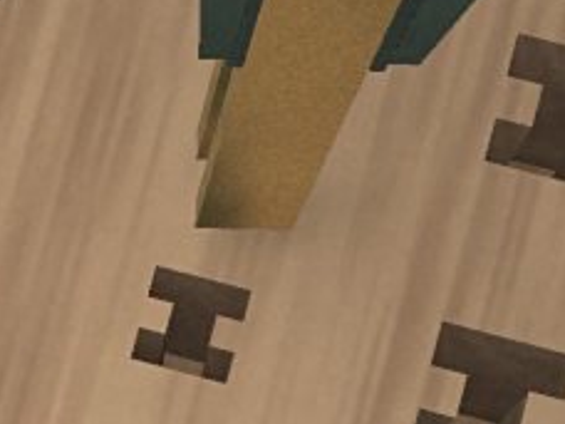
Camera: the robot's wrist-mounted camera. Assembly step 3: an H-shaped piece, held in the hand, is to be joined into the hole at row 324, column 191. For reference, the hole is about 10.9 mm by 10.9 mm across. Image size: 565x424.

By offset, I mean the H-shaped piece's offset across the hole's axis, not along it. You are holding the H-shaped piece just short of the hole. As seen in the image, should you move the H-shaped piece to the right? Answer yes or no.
No

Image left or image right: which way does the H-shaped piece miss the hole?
Image right

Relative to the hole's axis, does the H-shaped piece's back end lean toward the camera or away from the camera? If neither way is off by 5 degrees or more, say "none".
none

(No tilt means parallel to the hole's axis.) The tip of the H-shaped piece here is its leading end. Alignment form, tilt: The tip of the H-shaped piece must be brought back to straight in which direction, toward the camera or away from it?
The tip must be brought back 2.3° toward the camera.

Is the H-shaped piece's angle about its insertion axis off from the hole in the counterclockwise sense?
Yes.

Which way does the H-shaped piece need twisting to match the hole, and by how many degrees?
Clockwise, 14.2°

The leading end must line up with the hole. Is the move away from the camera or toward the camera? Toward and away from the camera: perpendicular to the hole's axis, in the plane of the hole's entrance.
toward

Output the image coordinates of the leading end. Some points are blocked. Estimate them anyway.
(244, 181)

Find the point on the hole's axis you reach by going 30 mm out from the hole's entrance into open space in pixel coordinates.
(214, 215)

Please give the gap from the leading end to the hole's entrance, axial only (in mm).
9.3 mm

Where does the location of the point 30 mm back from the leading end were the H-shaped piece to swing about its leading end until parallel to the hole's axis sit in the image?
(280, 35)

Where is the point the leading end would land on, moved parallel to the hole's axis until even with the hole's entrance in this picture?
(235, 216)
